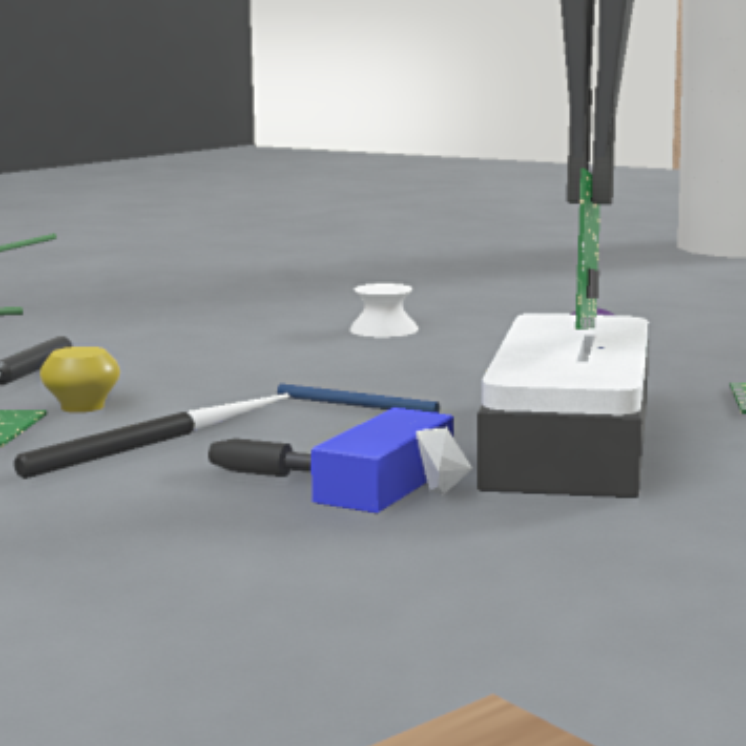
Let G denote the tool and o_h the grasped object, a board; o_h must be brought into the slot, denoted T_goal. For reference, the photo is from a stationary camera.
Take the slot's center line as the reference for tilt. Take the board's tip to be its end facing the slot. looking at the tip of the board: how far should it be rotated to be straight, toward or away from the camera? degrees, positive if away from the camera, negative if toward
+11°
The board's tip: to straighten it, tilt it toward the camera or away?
Away, by 11°.
